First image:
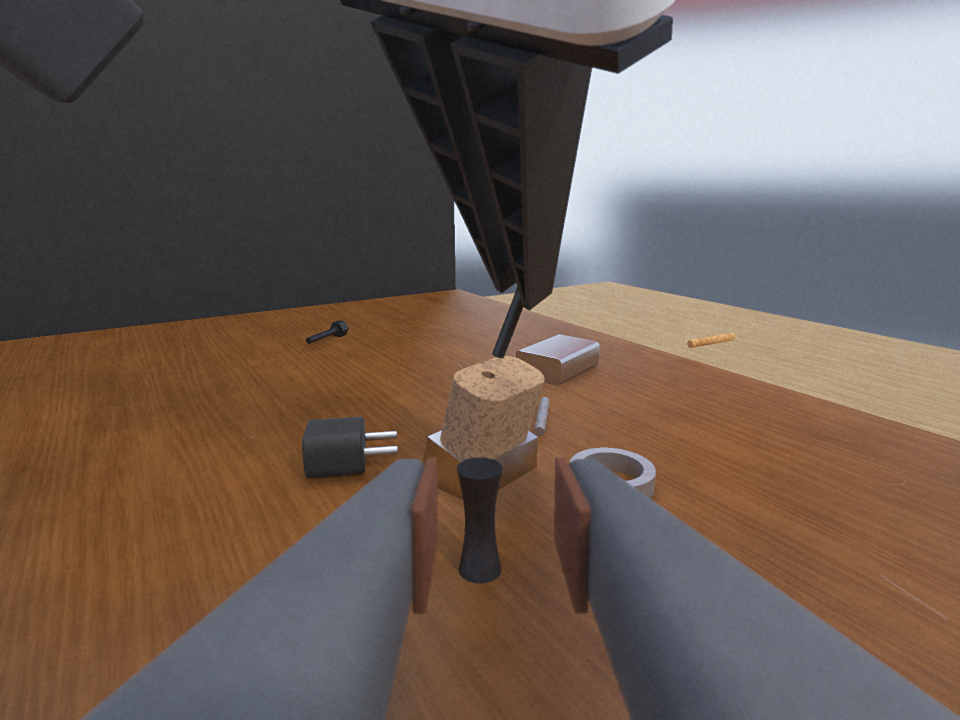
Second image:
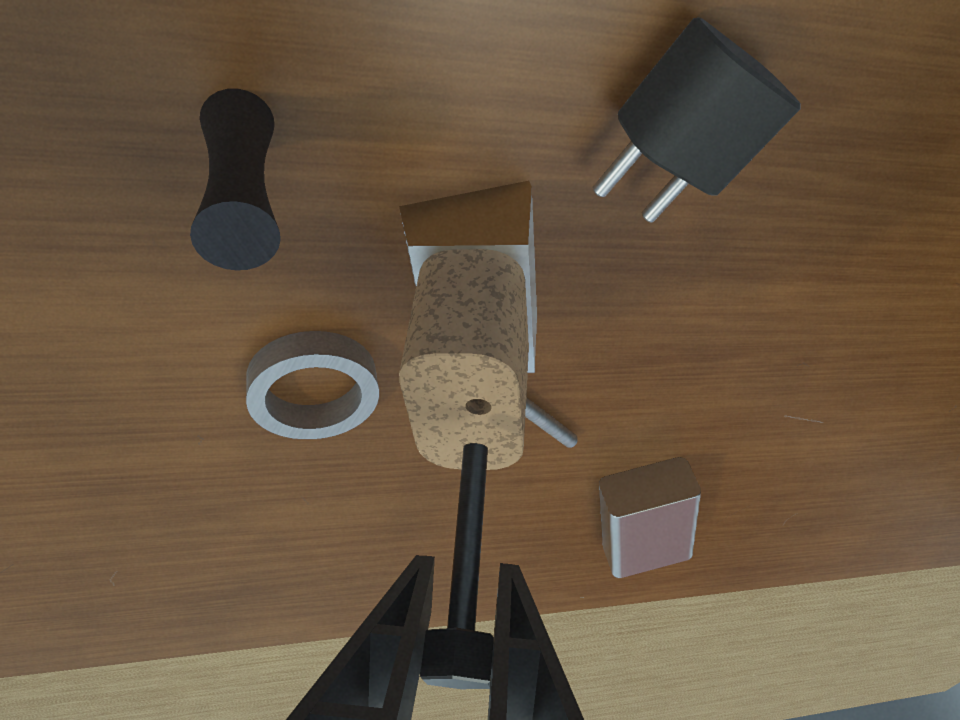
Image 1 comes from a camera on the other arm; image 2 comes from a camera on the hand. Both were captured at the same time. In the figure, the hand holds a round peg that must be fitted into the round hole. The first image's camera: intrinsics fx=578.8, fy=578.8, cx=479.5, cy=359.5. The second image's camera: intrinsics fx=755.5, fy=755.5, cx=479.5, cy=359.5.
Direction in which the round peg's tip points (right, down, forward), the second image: [0.07, -0.86, 0.50]
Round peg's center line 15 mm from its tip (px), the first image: (508, 327)
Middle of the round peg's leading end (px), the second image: (475, 448)
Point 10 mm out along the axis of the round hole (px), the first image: (492, 356)
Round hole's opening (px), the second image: (478, 406)
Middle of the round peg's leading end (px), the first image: (498, 355)
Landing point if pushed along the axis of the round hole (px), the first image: (493, 373)
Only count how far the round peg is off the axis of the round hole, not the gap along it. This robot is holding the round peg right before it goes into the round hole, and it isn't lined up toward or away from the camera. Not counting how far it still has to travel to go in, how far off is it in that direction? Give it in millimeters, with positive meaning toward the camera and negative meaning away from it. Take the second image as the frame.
-3.7 mm
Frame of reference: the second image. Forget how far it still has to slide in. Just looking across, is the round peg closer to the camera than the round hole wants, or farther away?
farther away
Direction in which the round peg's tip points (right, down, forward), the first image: [-0.33, 0.88, 0.33]
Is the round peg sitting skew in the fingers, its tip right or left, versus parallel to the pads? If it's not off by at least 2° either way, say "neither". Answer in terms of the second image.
neither
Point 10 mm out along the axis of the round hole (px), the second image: (474, 440)
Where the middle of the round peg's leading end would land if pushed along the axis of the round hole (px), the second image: (479, 416)
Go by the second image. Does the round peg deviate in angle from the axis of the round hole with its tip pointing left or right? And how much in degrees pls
1° left
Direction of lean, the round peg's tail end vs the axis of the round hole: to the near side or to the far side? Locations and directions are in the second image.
Far side
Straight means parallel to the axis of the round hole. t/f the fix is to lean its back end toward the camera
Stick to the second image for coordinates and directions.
true
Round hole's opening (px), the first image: (488, 374)
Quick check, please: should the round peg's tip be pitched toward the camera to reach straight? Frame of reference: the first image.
No
